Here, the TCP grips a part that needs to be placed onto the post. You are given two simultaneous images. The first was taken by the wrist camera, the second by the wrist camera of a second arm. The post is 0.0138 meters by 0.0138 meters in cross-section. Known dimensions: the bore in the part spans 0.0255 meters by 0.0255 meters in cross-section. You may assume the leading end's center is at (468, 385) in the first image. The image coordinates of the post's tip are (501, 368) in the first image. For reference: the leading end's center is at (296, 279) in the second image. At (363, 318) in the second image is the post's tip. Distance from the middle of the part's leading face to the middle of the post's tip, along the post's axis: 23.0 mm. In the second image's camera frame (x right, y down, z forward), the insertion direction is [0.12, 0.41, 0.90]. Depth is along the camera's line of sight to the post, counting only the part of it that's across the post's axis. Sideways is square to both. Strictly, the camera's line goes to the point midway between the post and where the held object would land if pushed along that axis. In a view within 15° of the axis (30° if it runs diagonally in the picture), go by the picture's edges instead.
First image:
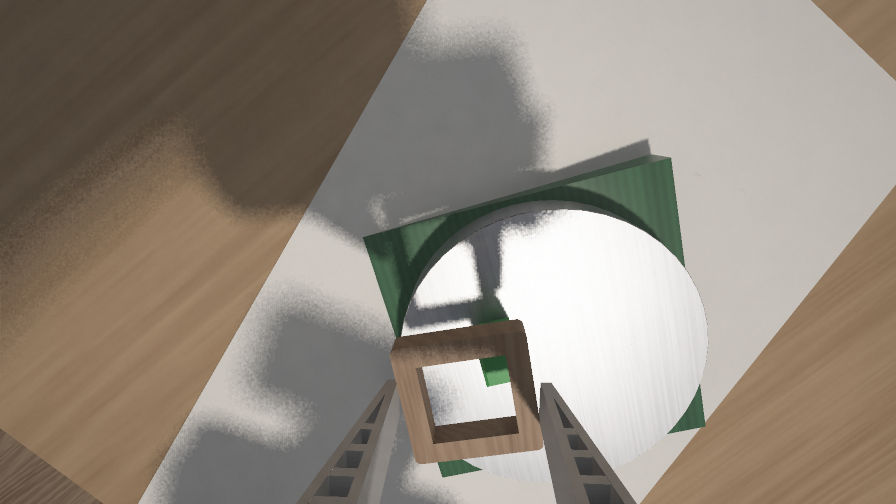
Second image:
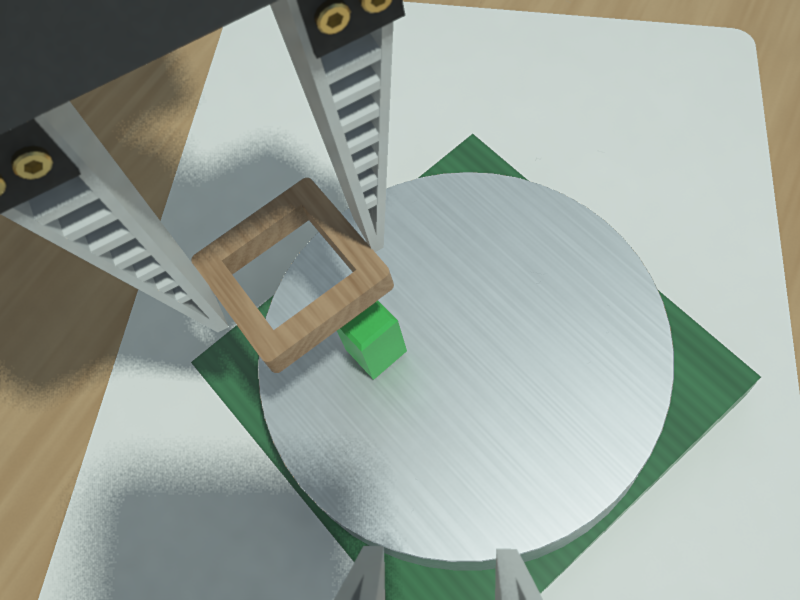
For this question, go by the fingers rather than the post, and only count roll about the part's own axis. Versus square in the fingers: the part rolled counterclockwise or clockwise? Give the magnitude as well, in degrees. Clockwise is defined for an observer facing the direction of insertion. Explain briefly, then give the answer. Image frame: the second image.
Across its leading end, its midline runs from (236, 322) to (354, 237)
Square in the fingers, that would run from (230, 313) to (361, 246)
So it's rolled about 10° counterclockwise
So: Counterclockwise, 10°
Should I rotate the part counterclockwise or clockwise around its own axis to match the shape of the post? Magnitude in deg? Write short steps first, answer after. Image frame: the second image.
Across its leading end, its midline runs from (236, 322) to (354, 237)
Matched to the post, that would run from (239, 326) to (351, 233)
So it's rolled about 4° clockwise
So: Counterclockwise, 4°
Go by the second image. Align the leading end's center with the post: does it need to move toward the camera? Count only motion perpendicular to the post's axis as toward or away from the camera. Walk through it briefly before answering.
The second image: leading end at (296, 279), post at (363, 318)
The first image: leading end at (468, 385), post at (501, 368)
Let g be the gap along the axis, d the offset away from the second image's camera, and s the offset to the right in the second image
s ≈ -12.4 mm
In the second image it looks 16.0 mm out along the axis: 0.42 g + 0.9 d + 0.06 s = 16.0
In the first image it looks 3.5 mm out along the axis: 0.52 g - 0.83 d + 0.17 s = 3.5
Solving: g = 23.2 mm, d = 7.8 mm
So: Yes
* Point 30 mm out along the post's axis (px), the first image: (509, 423)
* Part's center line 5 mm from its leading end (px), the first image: (468, 394)
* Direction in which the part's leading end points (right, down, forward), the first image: [0.05, -0.26, 0.96]
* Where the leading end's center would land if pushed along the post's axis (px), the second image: (314, 314)
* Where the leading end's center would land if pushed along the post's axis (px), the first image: (467, 347)
